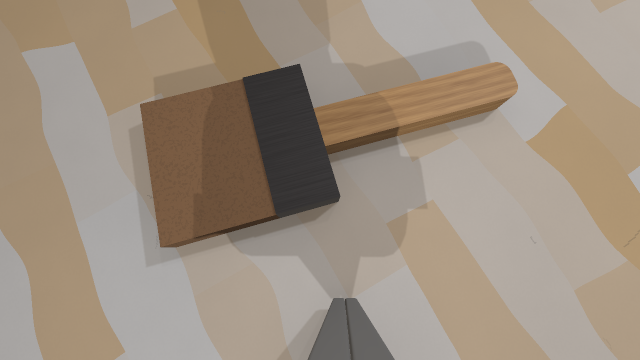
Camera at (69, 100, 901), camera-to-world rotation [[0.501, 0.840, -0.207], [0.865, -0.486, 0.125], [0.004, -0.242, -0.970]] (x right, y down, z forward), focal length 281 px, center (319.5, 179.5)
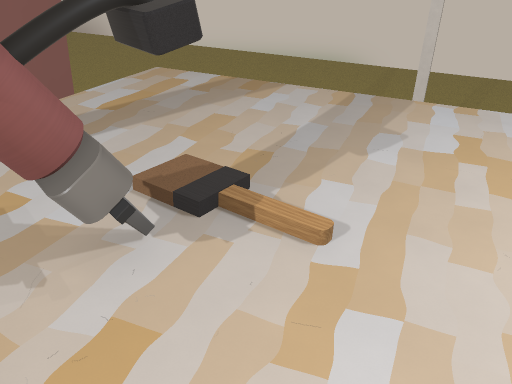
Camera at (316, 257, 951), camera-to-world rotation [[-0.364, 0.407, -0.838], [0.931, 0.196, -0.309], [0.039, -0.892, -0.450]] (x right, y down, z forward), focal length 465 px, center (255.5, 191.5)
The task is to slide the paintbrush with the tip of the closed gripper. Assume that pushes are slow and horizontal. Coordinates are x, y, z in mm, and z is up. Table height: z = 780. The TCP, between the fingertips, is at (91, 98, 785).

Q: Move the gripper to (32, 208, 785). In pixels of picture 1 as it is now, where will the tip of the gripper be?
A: (477, 62)

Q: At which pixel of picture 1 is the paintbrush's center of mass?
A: (298, 137)

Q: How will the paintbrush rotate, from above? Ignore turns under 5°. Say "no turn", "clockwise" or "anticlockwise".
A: anticlockwise

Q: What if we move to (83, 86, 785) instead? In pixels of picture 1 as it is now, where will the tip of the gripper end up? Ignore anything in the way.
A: (305, 302)
